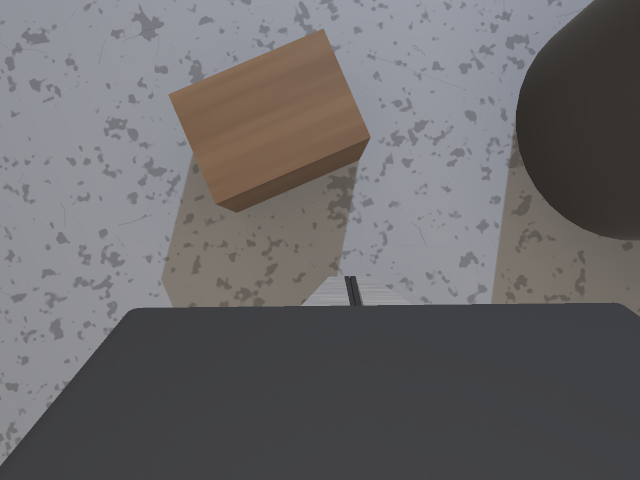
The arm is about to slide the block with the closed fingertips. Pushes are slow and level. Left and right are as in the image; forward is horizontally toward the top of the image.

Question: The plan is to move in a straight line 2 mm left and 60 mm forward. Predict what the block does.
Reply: It slides, and turns counterclockwise by about 45° (seen from above).

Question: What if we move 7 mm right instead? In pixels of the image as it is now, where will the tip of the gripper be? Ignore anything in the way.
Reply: (371, 299)

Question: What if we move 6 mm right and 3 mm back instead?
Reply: (370, 309)

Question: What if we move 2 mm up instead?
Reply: (349, 300)

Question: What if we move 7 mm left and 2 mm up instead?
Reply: (326, 300)
